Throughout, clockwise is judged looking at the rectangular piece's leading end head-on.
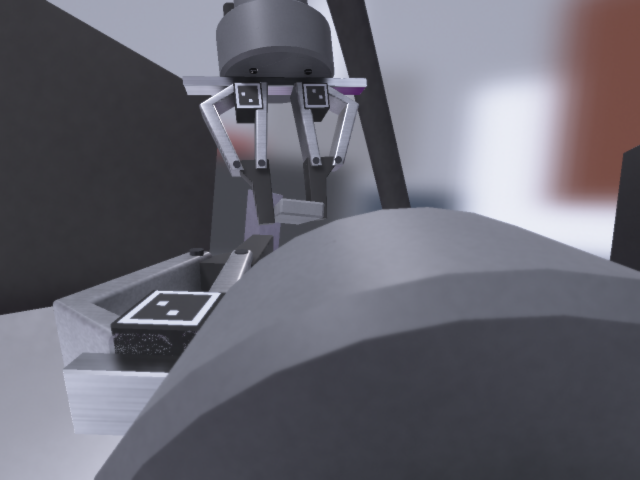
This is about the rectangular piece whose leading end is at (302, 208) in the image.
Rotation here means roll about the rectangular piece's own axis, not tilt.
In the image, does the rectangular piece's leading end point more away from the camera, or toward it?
toward
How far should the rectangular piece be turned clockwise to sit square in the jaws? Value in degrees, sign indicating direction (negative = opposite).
-10
